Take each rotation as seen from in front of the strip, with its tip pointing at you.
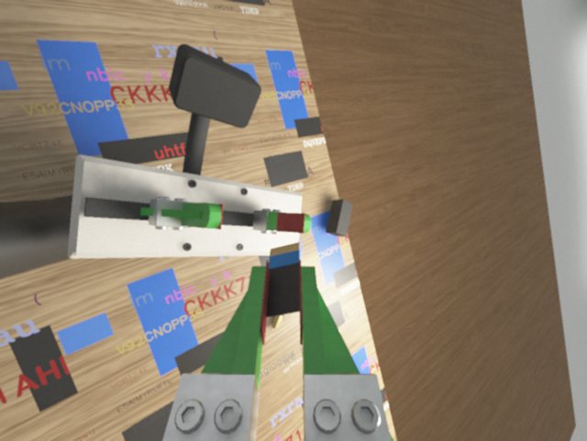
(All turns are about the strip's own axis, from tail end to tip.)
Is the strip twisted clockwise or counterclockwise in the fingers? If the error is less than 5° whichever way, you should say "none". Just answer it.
Clockwise
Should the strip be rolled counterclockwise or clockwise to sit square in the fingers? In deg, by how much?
19° counterclockwise
